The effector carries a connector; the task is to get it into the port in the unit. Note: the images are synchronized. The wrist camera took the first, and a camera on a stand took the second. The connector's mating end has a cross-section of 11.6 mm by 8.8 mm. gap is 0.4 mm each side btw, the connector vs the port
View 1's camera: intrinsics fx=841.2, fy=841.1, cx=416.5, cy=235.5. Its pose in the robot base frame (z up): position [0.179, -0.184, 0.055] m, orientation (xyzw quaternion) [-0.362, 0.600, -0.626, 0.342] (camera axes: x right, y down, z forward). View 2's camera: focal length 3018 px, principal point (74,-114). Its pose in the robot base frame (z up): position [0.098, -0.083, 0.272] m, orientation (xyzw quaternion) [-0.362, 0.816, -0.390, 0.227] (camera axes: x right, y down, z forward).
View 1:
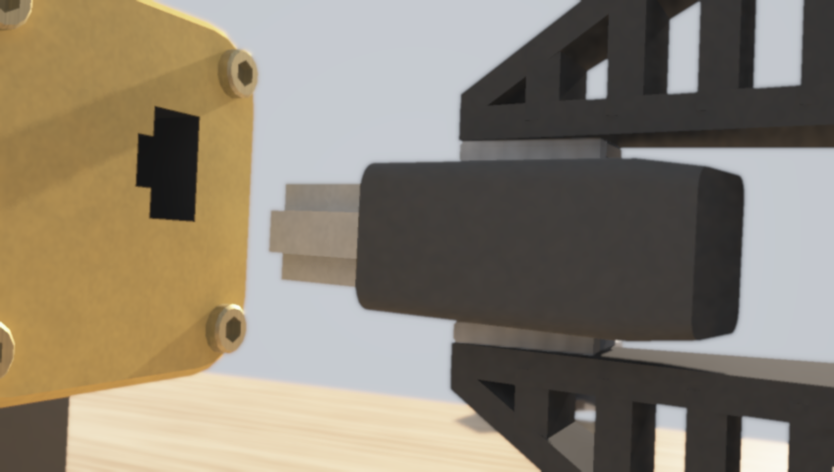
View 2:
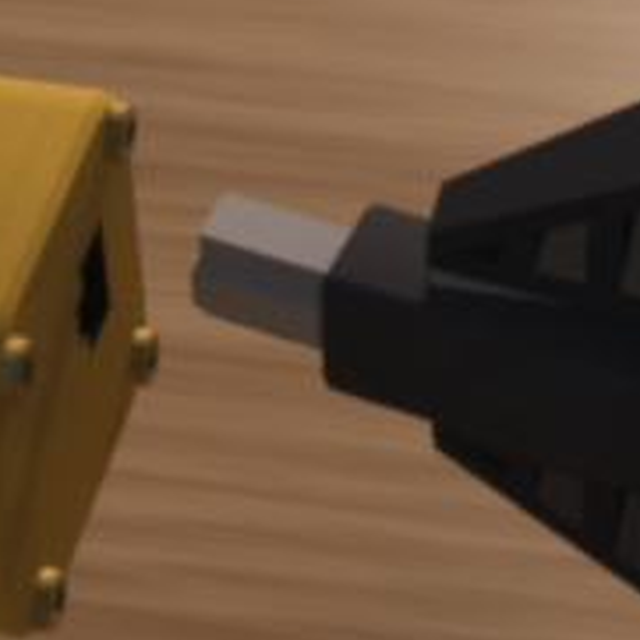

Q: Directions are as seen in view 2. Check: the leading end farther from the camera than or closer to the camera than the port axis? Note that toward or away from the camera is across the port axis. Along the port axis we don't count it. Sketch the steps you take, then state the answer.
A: View 2: leading end at (213,252), port at (95,287)
View 1: leading end at (301,232), port at (175,165)
Let g be the gap along the axis, d the offset away from view 2's camera, and s the offset downward in view 2
s ≈ -5.2 mm
In view 2 it looks 11.5 mm out along the axis: 0.96 g + 0.26 d = 11.5
In view 1 it looks 8.3 mm across the axis (down is positive): 0.79 d + 0.61 s = 8.3
Solving: g = 8.0 mm, d = 14.5 mm
So: farther
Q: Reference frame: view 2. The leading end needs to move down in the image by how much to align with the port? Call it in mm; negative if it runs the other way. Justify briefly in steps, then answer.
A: Leading end at (213,252), port at (95,287)
Gap along the axis ≈ 7.9 mm
Pushed straight in, it lands at (139,241)
Its miss has a component of 51.7 px up in the image
Scale that way ≈ 9.95 px/mm
Offset = 51.7 / 9.95 = 5.2 mm
So: 5.2
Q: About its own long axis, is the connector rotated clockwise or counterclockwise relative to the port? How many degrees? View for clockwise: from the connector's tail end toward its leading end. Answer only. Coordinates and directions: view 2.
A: 1° counterclockwise
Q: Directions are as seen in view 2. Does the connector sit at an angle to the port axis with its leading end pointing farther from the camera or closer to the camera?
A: farther
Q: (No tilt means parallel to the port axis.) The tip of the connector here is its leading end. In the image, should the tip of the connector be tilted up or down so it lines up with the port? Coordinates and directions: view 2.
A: down
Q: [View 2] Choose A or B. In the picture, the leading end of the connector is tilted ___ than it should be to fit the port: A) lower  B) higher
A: B
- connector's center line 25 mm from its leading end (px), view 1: (470,241)
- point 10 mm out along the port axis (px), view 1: (246,165)
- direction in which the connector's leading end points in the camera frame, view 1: [-0.79, -0.04, 0.61]
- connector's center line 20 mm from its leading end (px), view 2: (393,308)
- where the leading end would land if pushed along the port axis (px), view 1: (249,230)
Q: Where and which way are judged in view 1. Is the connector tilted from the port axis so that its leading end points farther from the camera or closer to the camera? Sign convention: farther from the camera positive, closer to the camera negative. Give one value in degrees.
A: 11
